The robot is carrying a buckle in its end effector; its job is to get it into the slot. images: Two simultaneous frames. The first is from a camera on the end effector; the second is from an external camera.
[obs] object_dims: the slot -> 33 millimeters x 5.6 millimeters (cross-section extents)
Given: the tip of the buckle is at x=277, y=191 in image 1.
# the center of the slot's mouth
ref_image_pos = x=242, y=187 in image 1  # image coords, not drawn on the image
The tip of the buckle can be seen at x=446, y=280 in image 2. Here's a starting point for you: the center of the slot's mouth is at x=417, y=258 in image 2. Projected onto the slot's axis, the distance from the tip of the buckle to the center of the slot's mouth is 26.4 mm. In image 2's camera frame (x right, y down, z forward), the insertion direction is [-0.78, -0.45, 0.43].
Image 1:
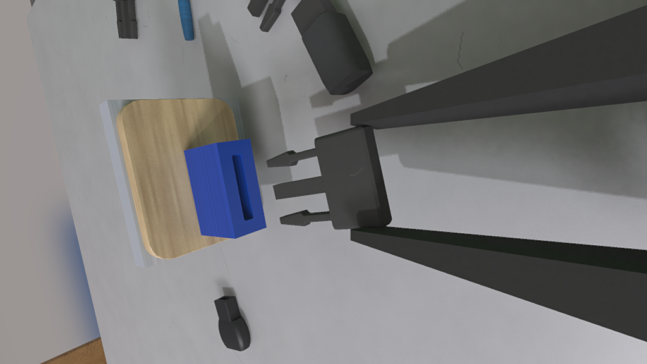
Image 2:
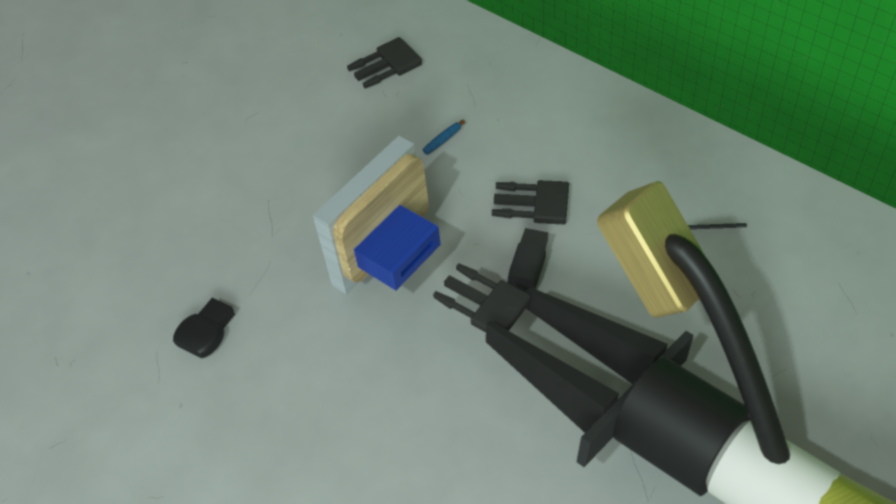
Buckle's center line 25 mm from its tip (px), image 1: x=318, y=184
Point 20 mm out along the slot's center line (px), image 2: x=441, y=272
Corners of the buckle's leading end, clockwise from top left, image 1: x=266, y=160, x=274, y=159, x=288, y=221, x=280, y=224
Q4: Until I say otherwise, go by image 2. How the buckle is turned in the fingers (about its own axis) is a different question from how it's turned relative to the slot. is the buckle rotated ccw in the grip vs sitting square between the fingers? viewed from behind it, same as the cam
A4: yes
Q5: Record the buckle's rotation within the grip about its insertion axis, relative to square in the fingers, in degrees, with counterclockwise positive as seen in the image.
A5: +11°
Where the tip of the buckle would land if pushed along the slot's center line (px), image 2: x=414, y=261
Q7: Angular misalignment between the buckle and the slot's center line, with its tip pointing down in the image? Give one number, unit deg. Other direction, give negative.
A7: 2
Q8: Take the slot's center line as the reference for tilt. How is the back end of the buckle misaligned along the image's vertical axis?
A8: Tilted up
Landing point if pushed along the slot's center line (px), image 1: x=243, y=193
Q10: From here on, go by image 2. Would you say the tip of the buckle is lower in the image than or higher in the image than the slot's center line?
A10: Lower
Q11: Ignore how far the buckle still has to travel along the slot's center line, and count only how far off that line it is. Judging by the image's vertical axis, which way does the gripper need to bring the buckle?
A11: Up
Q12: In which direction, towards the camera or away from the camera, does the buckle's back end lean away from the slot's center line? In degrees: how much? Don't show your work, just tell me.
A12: 4° away
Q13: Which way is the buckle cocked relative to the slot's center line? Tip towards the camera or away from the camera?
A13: Towards
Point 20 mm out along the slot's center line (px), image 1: x=267, y=185
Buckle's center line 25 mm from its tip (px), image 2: x=478, y=297
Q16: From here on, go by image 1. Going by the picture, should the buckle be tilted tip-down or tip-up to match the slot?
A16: tip-up
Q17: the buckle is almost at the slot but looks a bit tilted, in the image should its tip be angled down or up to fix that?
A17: its tip should be angled up.
